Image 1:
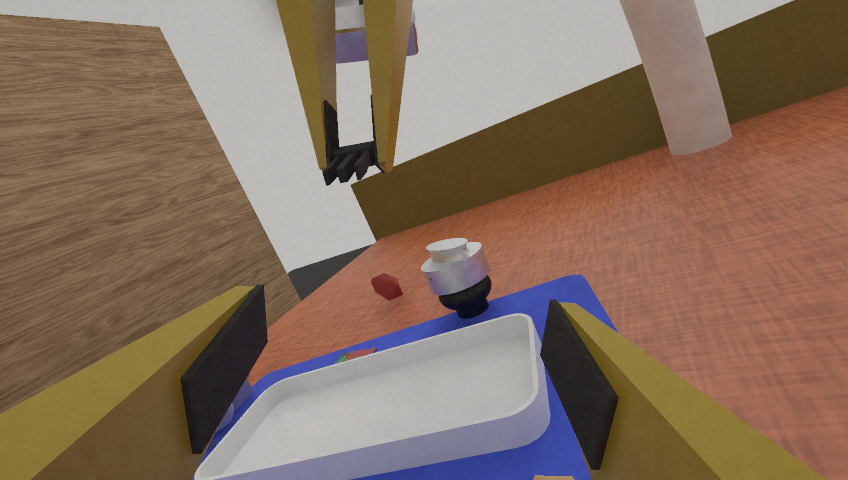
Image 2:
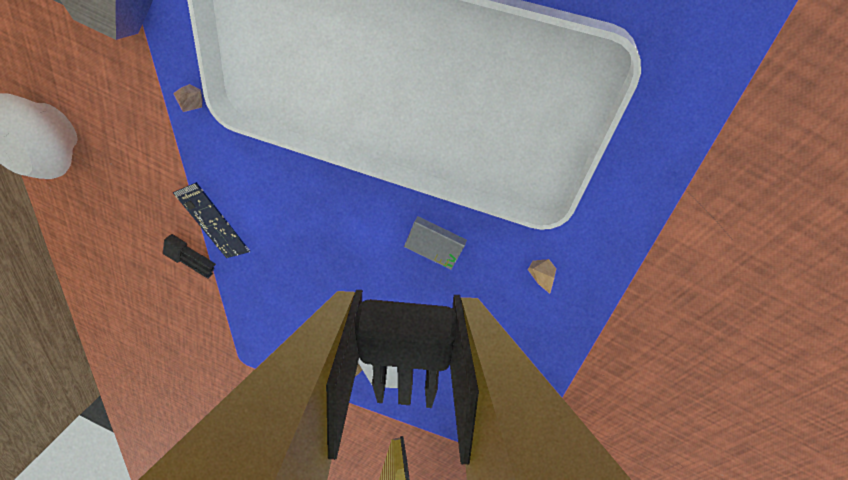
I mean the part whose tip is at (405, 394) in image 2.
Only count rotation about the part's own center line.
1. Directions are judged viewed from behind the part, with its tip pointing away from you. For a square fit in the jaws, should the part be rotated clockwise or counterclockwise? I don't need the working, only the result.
counterclockwise
